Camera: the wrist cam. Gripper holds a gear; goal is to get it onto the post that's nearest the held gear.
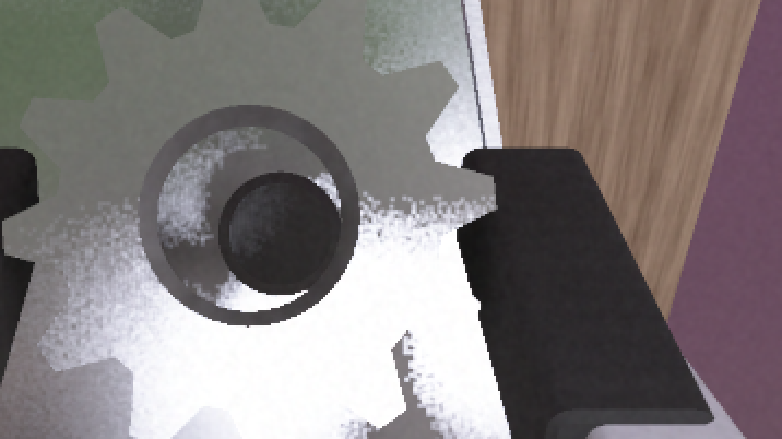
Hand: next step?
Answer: Move the gear 3 mm to the right and 1 mm toward the bottom of the picture. Then push it straight on.
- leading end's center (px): [249, 218]
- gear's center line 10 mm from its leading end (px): [249, 217]
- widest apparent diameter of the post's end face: 102 px
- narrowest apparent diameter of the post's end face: 101 px
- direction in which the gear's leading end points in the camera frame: [0.00, 0.06, 1.00]
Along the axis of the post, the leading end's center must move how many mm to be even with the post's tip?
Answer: Can't tell exactly from nearly end-on: about 18 to 32 mm. A side view would help.
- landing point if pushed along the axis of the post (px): [252, 219]
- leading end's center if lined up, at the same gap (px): [282, 235]
